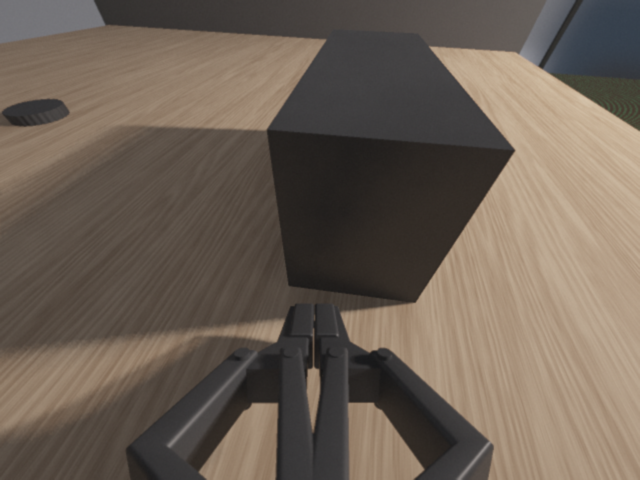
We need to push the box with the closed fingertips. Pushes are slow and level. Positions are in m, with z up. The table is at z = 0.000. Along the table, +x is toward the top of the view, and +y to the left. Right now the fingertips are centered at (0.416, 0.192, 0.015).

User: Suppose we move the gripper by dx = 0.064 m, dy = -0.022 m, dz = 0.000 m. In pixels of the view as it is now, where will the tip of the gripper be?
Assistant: (349, 223)

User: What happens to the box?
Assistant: It slides along with almost no turn.

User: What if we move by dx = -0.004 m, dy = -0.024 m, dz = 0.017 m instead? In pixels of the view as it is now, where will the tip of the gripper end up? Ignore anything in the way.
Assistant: (372, 309)
